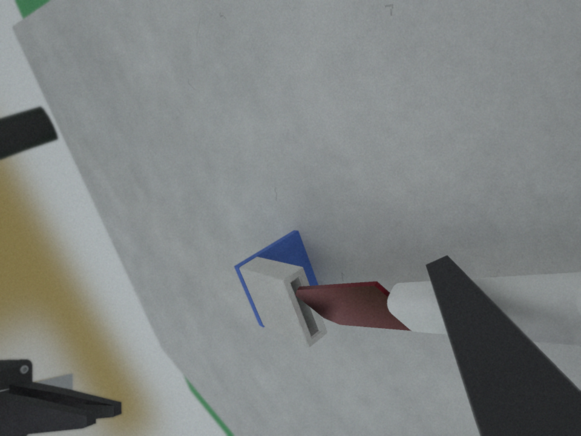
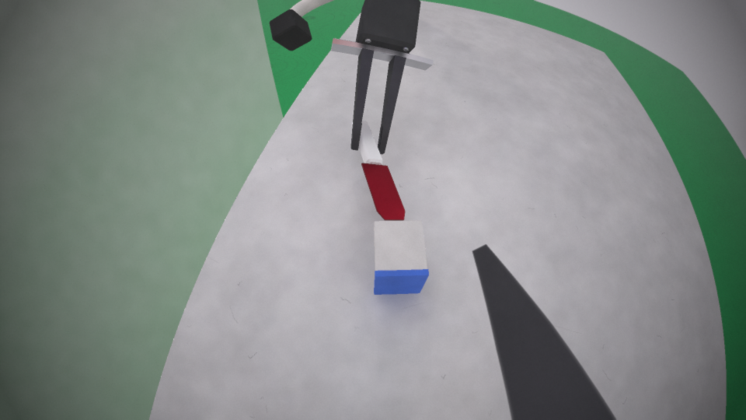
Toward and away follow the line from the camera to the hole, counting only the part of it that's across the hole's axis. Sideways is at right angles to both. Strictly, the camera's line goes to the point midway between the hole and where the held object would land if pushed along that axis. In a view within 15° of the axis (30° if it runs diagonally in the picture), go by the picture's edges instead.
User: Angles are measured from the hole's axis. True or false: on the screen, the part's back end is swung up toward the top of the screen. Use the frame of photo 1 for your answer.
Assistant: True

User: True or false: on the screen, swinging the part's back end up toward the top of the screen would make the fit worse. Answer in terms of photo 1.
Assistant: True

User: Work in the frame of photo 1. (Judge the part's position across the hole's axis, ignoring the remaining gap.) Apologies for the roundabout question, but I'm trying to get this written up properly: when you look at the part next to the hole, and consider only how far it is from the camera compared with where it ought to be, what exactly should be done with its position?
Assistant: Move it farther from the camera

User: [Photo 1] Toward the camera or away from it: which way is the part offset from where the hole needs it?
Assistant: Toward

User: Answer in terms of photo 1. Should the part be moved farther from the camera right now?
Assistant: Yes

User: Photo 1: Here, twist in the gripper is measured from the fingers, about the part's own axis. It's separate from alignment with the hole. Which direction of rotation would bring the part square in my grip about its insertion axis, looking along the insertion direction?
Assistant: Clockwise

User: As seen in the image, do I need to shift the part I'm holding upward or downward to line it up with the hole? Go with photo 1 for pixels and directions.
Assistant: downward

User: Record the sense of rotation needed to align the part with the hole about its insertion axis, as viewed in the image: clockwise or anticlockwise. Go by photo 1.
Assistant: clockwise

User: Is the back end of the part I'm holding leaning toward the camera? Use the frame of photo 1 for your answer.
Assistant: Yes.

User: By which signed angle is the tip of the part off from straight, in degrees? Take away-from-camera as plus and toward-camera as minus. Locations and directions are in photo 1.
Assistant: +11°
